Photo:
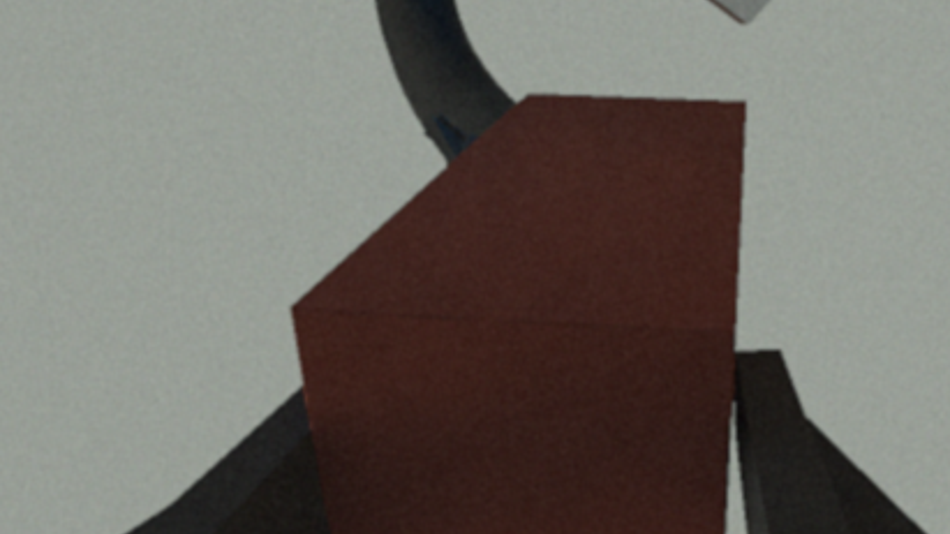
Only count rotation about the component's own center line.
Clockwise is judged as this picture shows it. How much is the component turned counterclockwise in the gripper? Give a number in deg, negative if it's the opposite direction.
-3
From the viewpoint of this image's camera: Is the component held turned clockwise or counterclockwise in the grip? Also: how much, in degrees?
3 degrees clockwise
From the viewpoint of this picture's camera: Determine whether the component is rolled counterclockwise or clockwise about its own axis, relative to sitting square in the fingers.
clockwise
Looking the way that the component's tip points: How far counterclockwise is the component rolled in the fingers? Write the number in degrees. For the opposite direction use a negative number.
-3
